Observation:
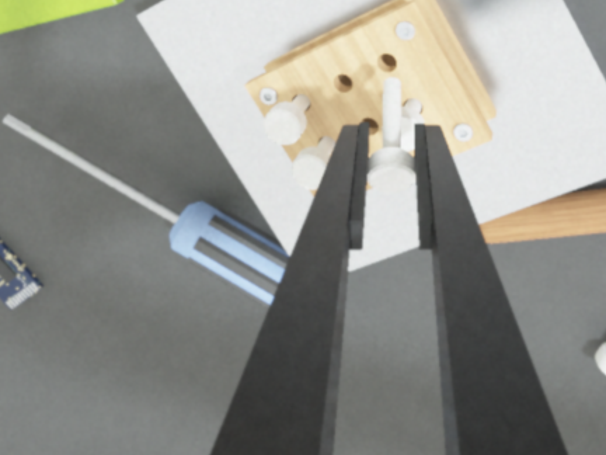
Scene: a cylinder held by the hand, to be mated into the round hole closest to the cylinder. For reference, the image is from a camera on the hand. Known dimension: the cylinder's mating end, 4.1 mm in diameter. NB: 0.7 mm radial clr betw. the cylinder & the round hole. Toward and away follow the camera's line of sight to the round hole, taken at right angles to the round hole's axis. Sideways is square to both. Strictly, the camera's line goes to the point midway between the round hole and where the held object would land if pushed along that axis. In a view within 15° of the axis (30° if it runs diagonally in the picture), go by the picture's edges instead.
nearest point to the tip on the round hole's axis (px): [373, 85]
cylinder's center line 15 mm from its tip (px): [391, 133]
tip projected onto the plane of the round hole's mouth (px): [404, 60]
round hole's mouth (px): [387, 62]

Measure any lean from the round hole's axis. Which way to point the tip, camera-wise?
Away from the camera.

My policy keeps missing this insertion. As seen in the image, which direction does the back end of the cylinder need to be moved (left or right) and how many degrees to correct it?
Left, 20 degrees

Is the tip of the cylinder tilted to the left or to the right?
The tip is tilted to the left.

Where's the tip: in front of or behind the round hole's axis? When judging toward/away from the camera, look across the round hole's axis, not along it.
in front

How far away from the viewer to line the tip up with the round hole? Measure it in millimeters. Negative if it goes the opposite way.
3
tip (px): [392, 83]
